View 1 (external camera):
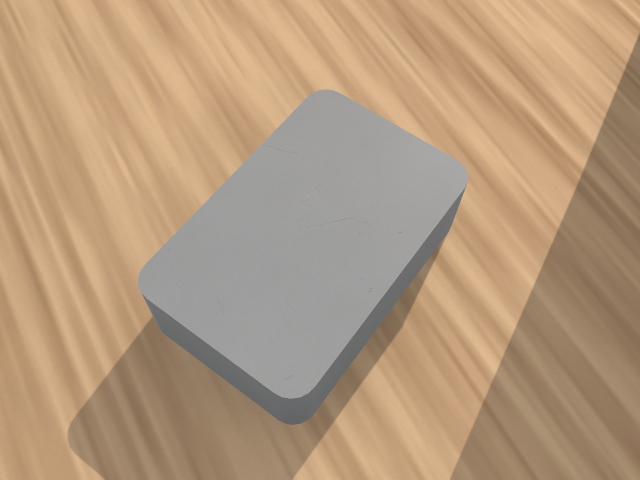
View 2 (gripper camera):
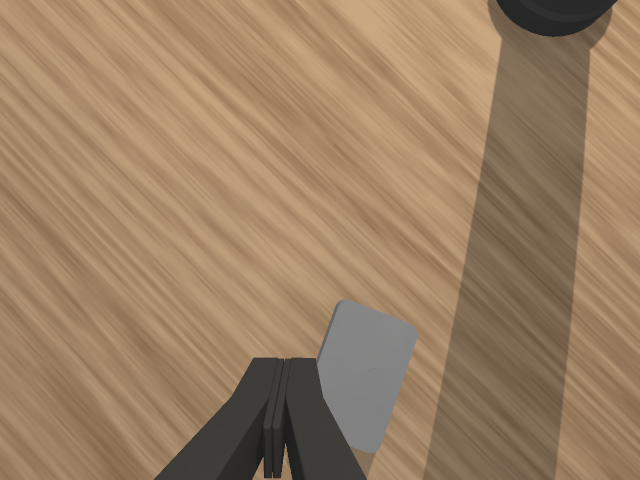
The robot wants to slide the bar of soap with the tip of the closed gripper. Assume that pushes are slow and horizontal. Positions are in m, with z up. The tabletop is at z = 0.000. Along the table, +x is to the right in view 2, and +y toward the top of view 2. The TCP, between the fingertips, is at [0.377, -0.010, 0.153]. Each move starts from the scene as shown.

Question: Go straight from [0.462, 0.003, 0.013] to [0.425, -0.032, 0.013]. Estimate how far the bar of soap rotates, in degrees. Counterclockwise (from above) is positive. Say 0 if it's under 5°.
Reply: 0

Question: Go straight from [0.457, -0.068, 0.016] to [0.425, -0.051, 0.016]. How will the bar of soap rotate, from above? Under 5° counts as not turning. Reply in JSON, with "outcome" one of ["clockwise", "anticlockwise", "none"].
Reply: {"outcome": "none"}
